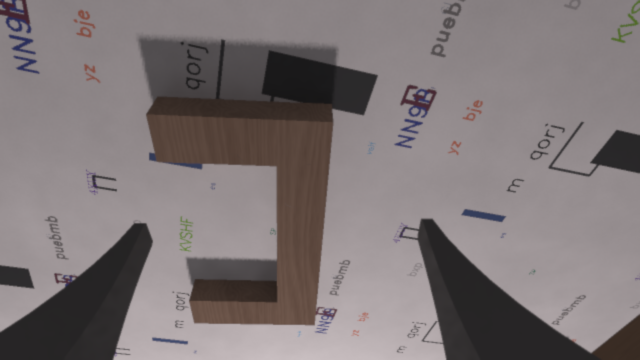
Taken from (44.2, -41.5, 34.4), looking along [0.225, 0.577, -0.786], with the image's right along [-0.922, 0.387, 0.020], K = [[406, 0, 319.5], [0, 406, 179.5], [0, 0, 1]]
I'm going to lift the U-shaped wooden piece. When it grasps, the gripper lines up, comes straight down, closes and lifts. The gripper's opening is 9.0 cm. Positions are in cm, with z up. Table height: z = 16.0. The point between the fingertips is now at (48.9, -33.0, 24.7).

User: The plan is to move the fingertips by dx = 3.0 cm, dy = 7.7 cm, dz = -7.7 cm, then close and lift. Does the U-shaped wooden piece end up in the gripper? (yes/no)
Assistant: yes
